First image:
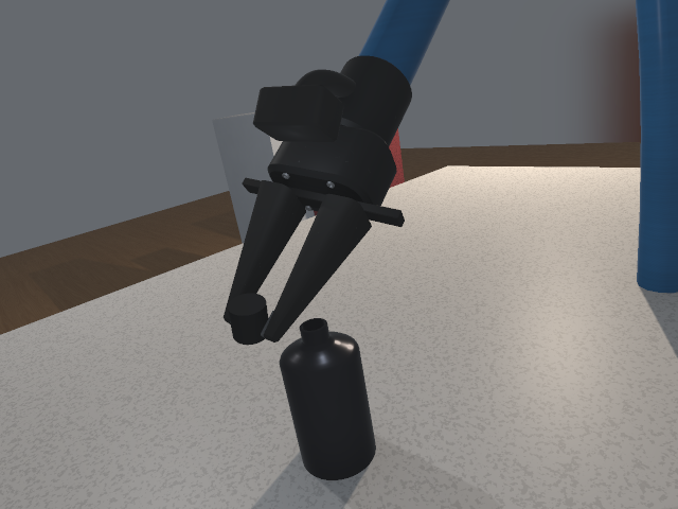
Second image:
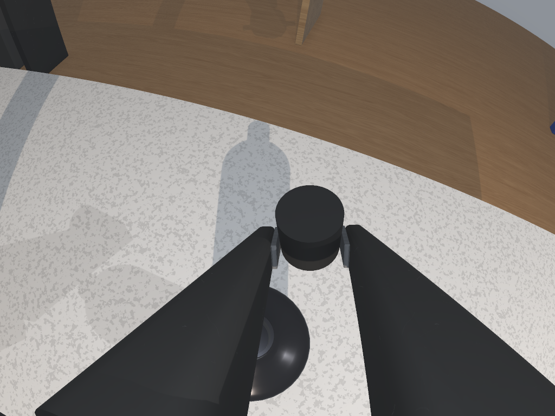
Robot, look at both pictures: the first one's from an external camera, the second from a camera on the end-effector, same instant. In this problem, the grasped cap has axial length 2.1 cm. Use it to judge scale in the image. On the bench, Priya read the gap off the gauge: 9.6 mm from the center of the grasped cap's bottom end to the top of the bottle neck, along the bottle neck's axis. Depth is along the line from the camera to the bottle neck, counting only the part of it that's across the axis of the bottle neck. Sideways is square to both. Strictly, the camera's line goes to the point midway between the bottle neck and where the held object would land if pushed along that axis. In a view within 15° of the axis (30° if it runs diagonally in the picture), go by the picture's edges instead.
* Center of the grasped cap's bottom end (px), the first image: [251, 333]
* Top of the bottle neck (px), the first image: [313, 324]
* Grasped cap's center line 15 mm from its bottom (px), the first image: [248, 312]
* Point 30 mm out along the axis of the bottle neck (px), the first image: [304, 281]
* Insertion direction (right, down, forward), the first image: [0.16, 0.93, 0.33]
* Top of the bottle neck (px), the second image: [249, 334]
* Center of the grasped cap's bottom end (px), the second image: [310, 244]
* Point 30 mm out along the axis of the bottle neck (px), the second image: [252, 321]
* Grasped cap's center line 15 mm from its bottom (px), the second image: [309, 222]
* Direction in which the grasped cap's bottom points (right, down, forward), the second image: [0.10, 0.58, 0.81]
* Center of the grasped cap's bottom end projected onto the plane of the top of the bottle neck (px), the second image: [305, 253]
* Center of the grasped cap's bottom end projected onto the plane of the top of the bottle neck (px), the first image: [255, 347]
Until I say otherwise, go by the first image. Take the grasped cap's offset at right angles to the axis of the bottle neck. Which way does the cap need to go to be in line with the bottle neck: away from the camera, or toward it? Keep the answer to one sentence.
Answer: It needs to go away from the camera.
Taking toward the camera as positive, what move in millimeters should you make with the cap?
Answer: -9.6 mm
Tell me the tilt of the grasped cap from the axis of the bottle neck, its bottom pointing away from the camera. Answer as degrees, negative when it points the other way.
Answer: 12
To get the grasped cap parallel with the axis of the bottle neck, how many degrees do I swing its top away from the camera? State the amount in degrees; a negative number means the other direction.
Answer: 12
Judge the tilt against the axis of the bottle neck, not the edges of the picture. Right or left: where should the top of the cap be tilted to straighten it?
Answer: left
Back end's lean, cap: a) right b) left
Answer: a
